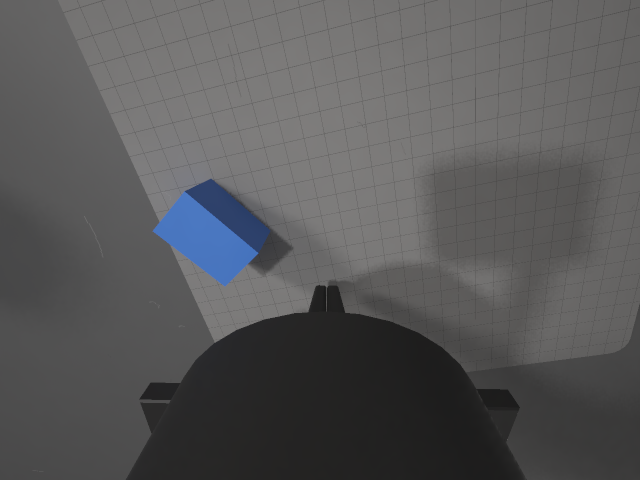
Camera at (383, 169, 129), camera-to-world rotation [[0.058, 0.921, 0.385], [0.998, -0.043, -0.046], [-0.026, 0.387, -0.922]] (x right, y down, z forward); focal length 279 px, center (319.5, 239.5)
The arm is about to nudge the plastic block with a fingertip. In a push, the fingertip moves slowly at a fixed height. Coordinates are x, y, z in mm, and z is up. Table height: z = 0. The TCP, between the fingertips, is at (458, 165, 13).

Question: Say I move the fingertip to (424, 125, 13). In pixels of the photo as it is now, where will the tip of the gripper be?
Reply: (233, 228)

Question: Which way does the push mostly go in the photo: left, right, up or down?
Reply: left

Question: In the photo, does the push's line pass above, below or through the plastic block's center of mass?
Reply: Above it

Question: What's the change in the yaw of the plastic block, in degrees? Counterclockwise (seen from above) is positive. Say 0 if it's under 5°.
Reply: 20

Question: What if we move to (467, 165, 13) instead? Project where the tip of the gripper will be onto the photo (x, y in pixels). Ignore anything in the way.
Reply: (327, 306)

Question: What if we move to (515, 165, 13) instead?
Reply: (331, 377)

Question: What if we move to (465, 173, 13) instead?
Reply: (344, 302)
